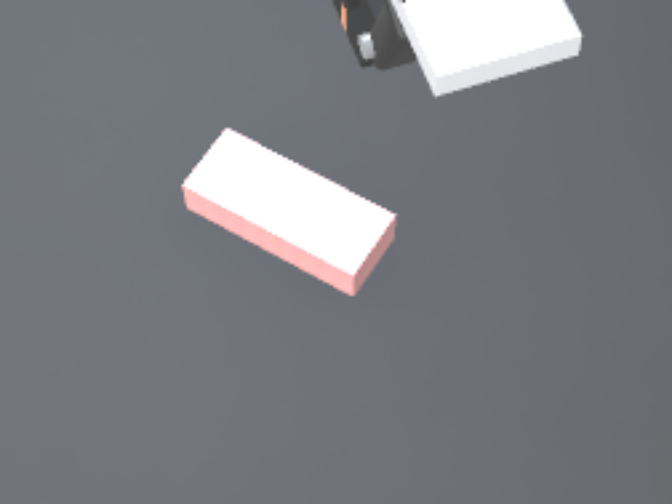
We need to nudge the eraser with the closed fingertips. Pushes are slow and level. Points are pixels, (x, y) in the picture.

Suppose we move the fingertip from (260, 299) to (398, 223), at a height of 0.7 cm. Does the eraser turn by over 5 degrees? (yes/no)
yes
